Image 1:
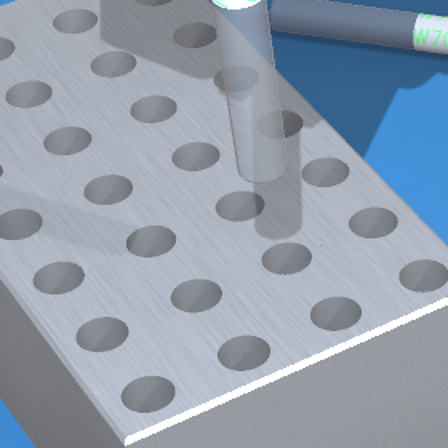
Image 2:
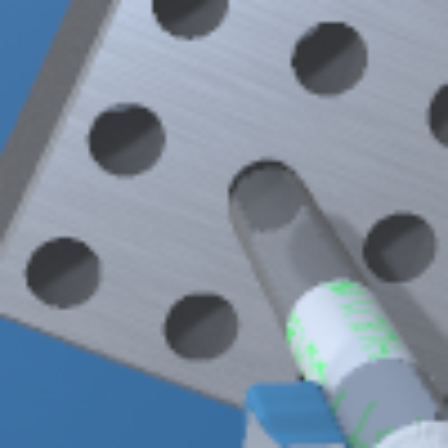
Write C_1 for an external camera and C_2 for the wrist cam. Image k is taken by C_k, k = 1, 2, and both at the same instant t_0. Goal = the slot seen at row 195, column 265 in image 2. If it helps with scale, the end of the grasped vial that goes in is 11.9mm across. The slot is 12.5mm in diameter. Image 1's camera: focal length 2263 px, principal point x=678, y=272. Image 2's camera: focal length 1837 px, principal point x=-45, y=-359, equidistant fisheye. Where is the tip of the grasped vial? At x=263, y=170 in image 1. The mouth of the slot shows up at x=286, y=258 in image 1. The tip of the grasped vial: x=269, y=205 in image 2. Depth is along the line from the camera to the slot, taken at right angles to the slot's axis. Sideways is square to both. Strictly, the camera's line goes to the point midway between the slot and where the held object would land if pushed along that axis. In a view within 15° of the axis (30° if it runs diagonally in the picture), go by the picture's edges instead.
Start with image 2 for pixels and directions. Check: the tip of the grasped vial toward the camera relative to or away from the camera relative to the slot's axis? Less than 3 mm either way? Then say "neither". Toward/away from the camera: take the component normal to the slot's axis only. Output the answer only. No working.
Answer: toward

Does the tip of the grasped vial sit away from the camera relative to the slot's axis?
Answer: no

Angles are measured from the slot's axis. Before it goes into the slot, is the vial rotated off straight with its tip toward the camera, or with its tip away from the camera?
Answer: It's rotated with its tip toward the camera.

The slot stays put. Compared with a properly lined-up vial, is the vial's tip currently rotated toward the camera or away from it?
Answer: The tip is rotated 2° toward the camera.

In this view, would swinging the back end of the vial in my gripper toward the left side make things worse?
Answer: No

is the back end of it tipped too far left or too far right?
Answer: right

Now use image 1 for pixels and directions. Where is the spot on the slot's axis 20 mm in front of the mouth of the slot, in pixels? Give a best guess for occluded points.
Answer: x=279, y=196

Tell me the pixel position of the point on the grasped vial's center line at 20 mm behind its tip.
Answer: x=253, y=100

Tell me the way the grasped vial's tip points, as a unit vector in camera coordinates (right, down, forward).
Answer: [0.00, 0.77, 0.63]

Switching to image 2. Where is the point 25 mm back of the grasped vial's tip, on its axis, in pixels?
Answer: x=300, y=262

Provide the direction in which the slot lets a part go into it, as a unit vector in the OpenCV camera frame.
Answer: [0.04, 0.01, 1.00]

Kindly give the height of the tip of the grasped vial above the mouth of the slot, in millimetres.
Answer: 36.4

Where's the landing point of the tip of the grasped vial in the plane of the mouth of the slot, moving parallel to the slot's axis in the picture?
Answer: x=239, y=141

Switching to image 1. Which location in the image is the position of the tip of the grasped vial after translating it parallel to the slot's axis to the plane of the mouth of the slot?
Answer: x=277, y=285

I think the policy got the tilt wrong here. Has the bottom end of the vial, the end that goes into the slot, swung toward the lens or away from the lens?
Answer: toward
